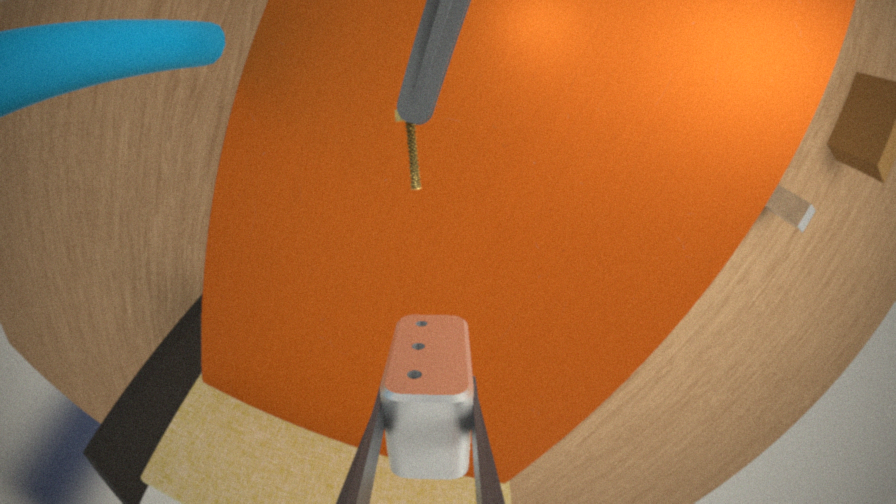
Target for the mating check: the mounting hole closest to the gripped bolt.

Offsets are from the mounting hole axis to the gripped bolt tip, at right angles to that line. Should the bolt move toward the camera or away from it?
away
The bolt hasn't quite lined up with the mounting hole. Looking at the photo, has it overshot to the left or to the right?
It has overshot to the left.
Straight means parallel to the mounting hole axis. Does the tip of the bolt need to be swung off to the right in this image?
No.
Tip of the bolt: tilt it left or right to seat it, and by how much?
Left by 5°
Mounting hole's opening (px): (421, 323)
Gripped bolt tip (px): (416, 188)
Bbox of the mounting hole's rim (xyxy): [415, 320, 427, 326]
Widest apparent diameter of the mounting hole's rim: 12 px
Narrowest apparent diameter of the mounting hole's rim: 6 px
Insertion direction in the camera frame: [-0.02, 0.96, 0.29]
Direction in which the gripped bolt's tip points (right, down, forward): [0.08, 0.96, 0.27]
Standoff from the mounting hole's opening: 6.5 cm
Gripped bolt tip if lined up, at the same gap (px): (420, 187)
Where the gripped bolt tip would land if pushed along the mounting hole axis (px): (418, 326)
